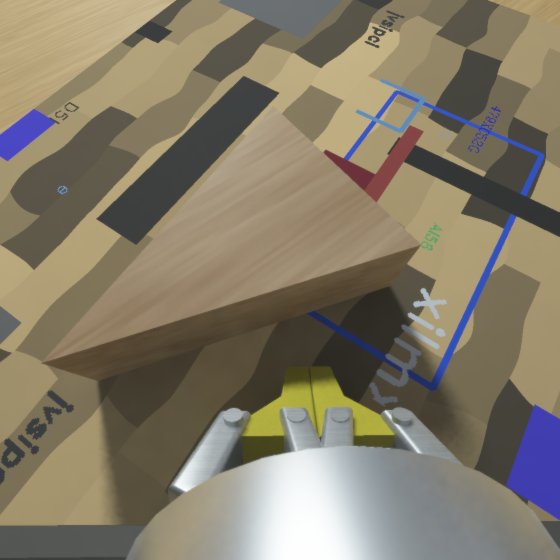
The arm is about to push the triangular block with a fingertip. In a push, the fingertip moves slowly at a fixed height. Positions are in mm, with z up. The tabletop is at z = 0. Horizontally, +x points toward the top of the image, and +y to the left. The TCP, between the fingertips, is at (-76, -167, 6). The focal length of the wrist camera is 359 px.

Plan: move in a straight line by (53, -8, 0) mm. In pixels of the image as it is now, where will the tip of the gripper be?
(325, 238)

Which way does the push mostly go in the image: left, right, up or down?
up

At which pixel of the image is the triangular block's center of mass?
(258, 248)

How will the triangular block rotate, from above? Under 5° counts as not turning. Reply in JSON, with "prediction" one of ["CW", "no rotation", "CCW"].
{"prediction": "CCW"}
